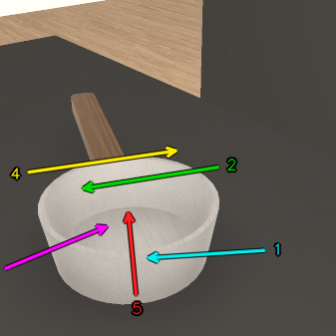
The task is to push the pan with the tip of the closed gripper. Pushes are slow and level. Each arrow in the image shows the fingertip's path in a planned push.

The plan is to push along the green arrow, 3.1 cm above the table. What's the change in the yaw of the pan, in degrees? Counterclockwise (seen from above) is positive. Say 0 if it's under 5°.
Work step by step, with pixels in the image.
The push goes from (217, 167) to (84, 188).
In the image, it goes mostly left.
The center of mass is at (125, 217). Projected to the push's height, it's at (124, 197).
The push's line passes above the center of mass.
Pushing left, above the center of mass, turns it counterclockwise.
Answer: 35
